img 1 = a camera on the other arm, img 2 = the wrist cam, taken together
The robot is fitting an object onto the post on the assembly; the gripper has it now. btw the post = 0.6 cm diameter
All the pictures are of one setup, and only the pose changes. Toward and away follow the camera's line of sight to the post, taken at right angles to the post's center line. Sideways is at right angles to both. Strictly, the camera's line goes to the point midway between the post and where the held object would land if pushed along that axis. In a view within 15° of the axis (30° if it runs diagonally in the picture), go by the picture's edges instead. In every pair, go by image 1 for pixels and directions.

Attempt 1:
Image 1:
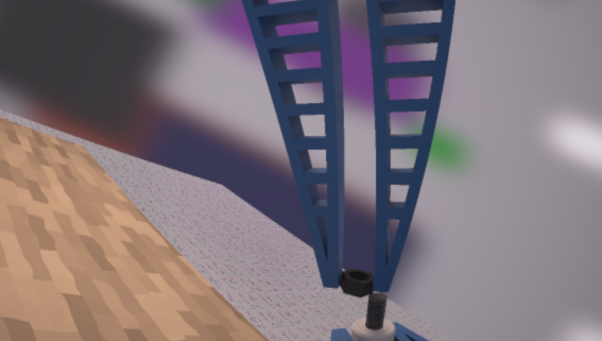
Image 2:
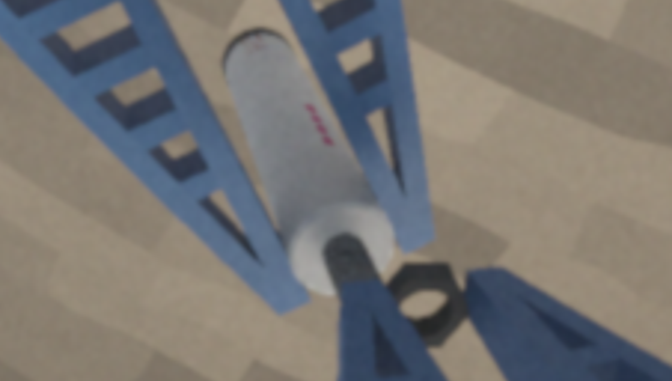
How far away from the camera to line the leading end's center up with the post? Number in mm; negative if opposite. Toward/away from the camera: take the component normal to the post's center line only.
-1.6

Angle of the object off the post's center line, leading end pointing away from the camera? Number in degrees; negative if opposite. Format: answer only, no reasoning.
+0.3
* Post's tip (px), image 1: (378, 296)
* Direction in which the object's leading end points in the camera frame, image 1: [-0.13, 0.99, 0.09]

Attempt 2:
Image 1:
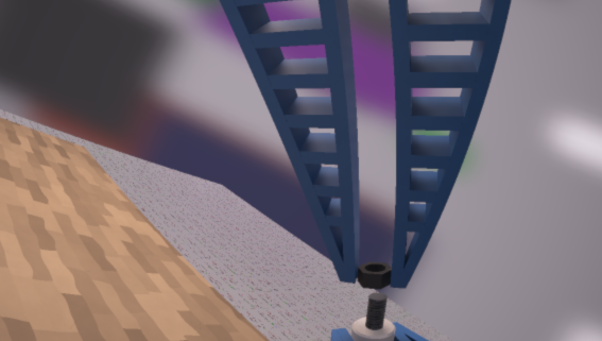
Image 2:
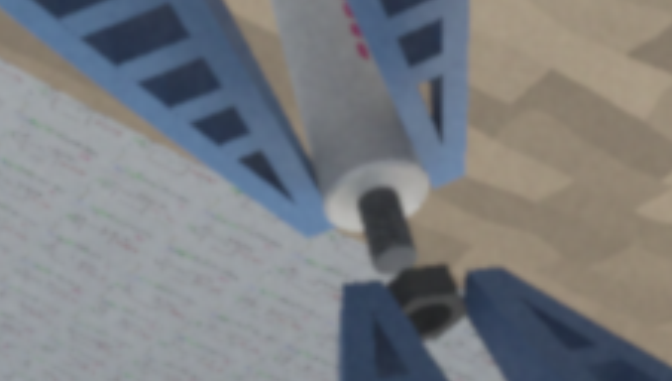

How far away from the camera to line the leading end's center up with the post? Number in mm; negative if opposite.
-0.9

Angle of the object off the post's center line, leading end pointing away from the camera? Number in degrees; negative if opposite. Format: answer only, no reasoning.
0.0
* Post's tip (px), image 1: (378, 296)
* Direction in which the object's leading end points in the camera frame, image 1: [0.04, 1.00, 0.02]

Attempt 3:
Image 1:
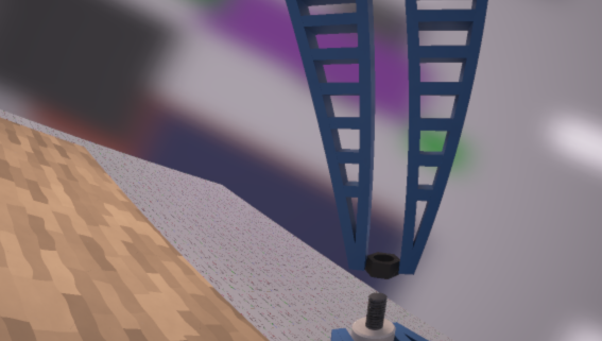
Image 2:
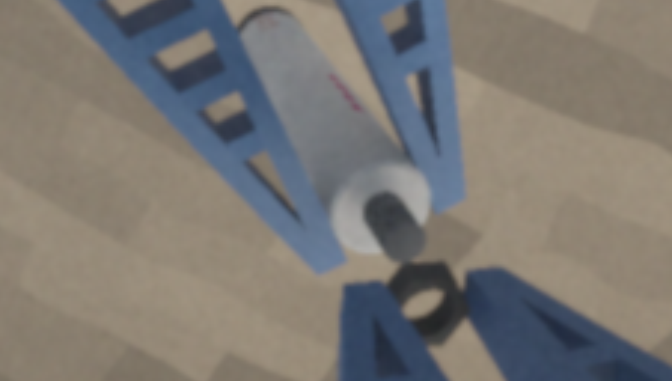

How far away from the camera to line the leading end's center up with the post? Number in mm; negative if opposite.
-4.0
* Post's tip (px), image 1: (378, 296)
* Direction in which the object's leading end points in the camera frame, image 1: [-0.04, 1.00, 0.05]
